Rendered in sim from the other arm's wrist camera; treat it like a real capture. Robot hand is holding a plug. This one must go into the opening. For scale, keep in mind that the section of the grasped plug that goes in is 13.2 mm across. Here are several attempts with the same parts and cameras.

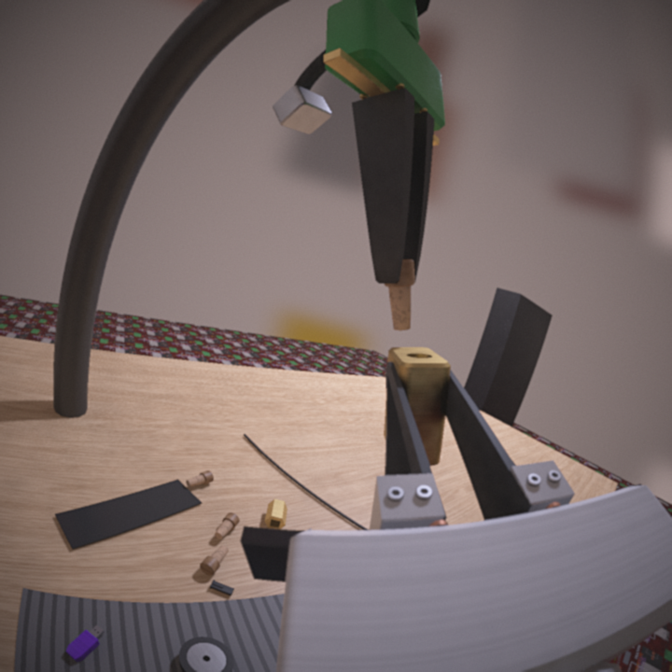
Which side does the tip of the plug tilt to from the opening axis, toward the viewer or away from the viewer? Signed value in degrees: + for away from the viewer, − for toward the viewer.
7
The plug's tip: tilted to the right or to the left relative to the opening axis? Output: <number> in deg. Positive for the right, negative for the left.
5
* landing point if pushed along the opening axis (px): [401, 344]
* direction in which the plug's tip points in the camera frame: [0.09, 0.97, 0.24]

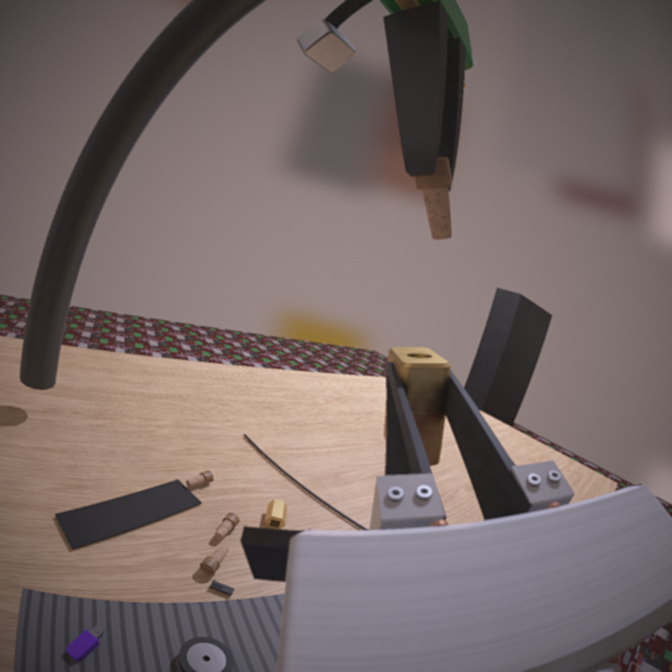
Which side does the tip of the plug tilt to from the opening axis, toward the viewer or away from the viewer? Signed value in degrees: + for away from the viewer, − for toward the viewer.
19
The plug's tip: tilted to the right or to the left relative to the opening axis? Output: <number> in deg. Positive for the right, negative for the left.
8
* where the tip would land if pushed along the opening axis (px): [437, 354]
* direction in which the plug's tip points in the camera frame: [0.20, 0.89, 0.41]

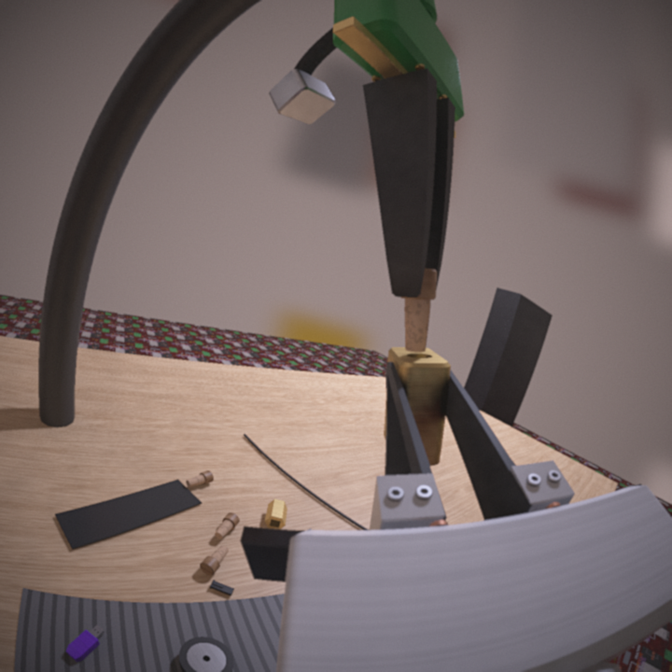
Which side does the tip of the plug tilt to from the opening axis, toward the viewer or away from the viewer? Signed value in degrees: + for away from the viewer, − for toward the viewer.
0
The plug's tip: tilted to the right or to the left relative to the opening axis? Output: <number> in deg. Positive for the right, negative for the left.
0
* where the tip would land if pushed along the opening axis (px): [415, 355]
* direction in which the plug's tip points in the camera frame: [-0.02, 0.99, 0.15]

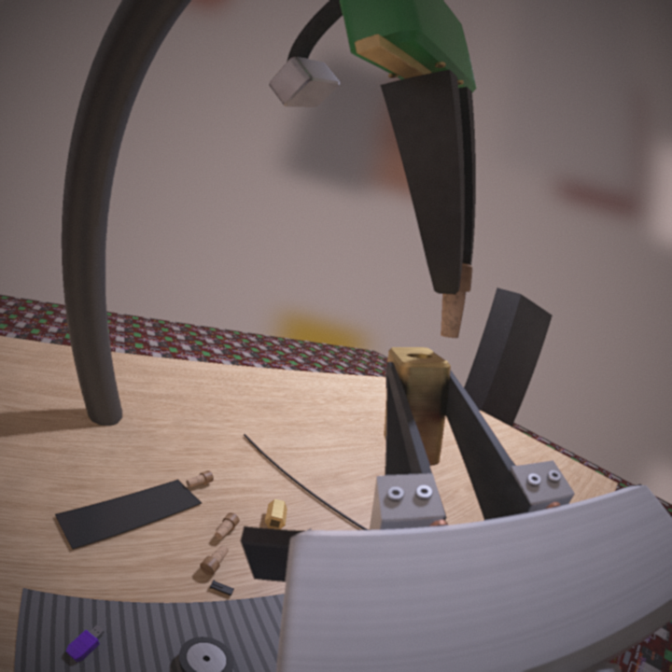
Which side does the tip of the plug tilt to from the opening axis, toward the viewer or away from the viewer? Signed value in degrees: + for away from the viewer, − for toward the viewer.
0
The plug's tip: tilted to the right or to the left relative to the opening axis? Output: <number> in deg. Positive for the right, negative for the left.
-4
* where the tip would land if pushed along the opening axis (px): [448, 349]
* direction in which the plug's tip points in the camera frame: [-0.07, 0.98, 0.17]

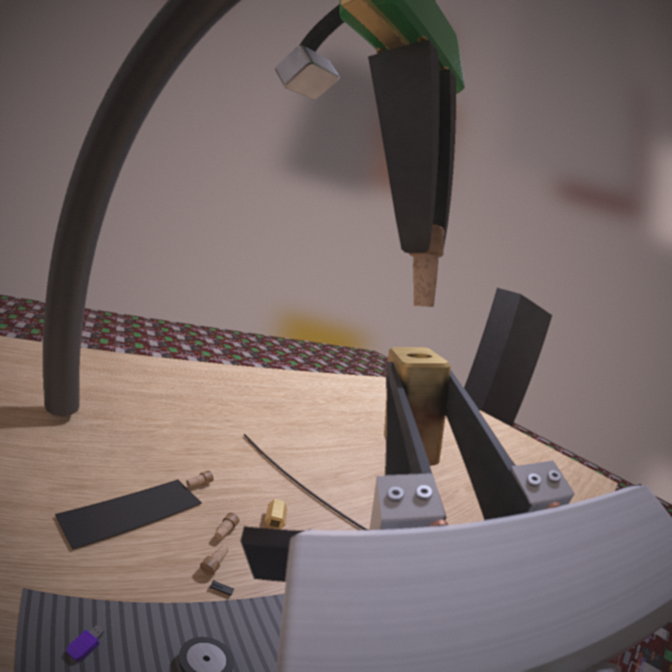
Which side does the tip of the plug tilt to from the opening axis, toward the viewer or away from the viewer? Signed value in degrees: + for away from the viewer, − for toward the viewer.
-3
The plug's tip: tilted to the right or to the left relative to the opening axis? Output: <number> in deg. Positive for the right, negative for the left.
-1
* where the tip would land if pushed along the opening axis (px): [421, 354]
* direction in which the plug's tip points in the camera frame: [-0.04, 0.99, 0.09]
